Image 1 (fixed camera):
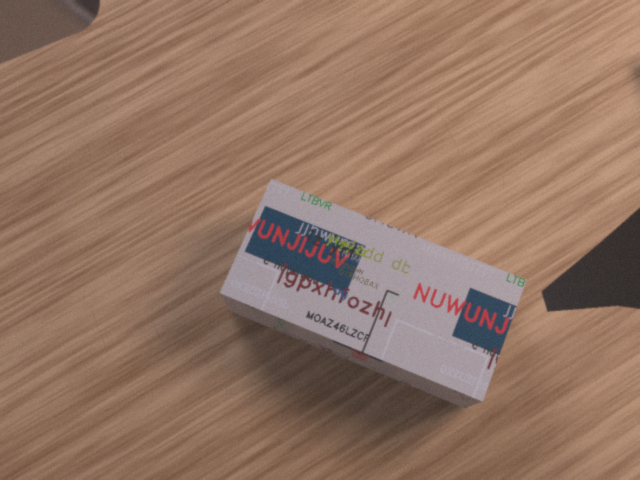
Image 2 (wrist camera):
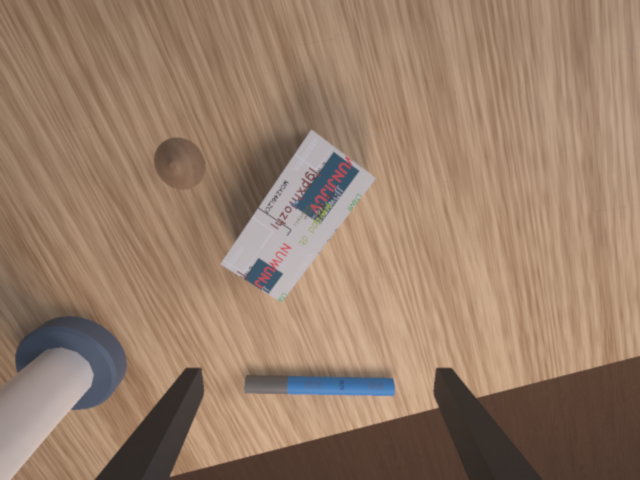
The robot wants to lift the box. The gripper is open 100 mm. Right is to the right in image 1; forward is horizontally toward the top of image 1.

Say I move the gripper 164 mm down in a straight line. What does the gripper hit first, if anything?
The box
